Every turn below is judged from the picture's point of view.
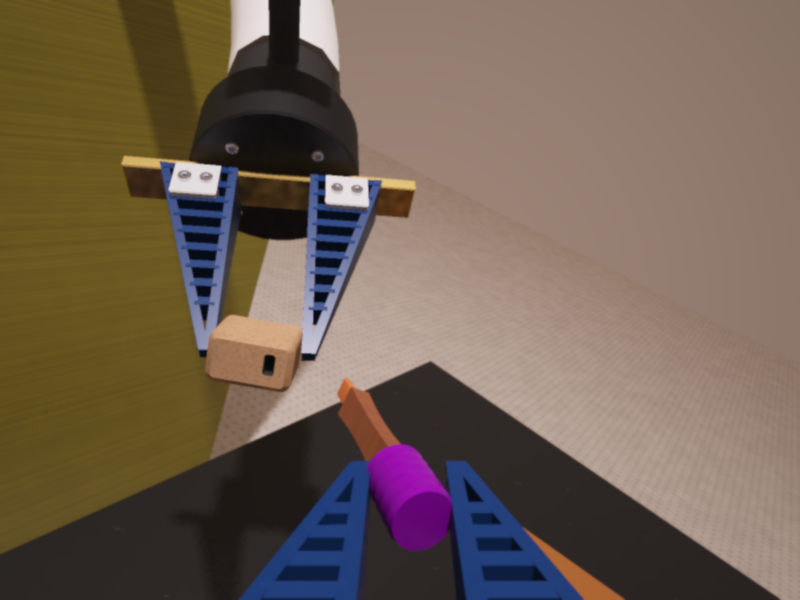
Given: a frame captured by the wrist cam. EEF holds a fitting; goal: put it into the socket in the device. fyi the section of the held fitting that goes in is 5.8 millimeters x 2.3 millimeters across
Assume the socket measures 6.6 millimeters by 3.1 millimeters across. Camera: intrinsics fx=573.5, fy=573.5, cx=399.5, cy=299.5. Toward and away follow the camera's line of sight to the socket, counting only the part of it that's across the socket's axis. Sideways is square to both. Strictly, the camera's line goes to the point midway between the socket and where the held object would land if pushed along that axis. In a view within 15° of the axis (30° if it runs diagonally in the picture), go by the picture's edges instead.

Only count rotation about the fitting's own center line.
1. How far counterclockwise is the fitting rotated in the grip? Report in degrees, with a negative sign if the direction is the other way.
-28
